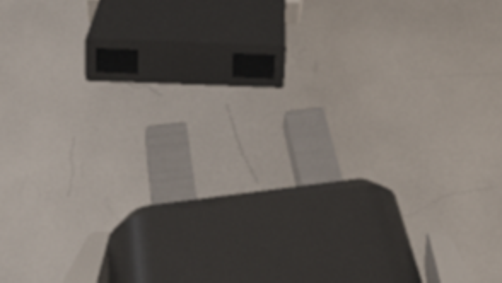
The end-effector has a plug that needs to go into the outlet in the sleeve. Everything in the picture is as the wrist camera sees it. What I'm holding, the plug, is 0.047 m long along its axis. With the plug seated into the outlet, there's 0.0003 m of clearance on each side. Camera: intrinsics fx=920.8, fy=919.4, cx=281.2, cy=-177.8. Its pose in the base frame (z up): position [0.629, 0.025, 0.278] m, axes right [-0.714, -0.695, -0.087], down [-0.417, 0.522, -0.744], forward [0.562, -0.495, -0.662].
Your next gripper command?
Swing the plug's back end 13 deg left and 20 deg toward the camera, pivoting on its tip. Move the plug 0.88 cm left and 0.66 cm toward the camera. Then push it straight in.
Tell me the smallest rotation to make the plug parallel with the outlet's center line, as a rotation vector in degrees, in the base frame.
[12, 19, -8]
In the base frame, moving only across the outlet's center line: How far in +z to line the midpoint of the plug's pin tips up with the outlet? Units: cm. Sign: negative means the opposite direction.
0.76
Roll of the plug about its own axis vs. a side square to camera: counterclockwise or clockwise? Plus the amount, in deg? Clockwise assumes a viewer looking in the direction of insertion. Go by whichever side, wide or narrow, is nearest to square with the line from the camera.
clockwise, 11 deg
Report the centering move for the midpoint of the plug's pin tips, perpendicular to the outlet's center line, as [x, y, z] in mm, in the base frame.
[7.4, 3.0, 7.6]
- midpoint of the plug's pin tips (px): (234, 121)
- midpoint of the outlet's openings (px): (185, 63)
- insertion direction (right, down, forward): [-0.01, -0.31, 0.95]
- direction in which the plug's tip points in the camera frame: [-0.20, -0.62, 0.76]
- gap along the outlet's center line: 0.49 cm
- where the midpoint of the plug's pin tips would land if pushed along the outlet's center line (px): (235, 103)
